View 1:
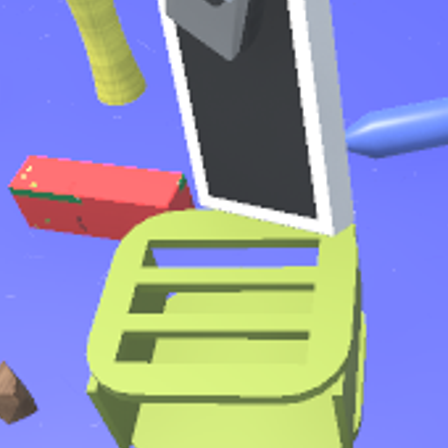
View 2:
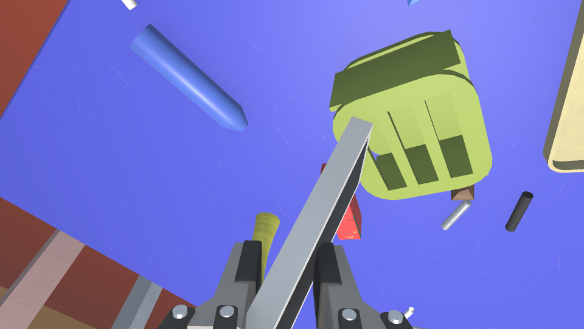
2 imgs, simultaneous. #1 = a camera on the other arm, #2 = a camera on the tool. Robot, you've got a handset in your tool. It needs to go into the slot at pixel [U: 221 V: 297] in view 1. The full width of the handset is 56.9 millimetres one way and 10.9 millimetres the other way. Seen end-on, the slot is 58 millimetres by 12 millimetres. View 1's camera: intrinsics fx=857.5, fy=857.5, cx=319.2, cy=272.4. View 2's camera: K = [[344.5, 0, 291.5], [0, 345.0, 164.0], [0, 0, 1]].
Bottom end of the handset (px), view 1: (274, 214)
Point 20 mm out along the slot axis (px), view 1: (208, 256)
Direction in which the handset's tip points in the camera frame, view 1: [0.12, 0.87, 0.47]
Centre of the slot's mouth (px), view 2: (414, 148)
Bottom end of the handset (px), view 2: (356, 152)
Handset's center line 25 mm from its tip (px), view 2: (338, 188)
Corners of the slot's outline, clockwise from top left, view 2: (387, 111), (410, 104), (439, 180), (418, 184)
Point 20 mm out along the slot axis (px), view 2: (417, 174)
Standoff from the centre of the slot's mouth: 0.0078 m
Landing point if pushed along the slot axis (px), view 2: (357, 142)
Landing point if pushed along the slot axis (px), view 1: (277, 231)
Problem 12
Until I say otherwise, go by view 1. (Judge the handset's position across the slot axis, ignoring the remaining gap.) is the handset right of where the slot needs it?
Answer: yes
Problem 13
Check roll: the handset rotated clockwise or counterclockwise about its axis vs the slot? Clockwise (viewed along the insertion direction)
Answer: Clockwise
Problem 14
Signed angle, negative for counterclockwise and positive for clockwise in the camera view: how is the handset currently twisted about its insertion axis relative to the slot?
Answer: 30°
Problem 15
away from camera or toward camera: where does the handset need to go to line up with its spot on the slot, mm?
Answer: toward camera, 21.7 mm
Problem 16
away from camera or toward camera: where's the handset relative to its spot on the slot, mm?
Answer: away from camera, 21.7 mm
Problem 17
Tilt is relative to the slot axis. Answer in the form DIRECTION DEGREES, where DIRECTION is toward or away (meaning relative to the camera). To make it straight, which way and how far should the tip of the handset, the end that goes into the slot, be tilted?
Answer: away 21
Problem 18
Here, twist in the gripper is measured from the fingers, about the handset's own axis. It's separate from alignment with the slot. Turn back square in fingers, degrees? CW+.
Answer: +5°
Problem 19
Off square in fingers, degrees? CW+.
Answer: -5°
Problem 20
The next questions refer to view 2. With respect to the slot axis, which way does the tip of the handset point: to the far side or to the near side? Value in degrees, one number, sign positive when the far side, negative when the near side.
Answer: -10
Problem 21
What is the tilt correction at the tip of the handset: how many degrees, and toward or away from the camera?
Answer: 10° away from the camera
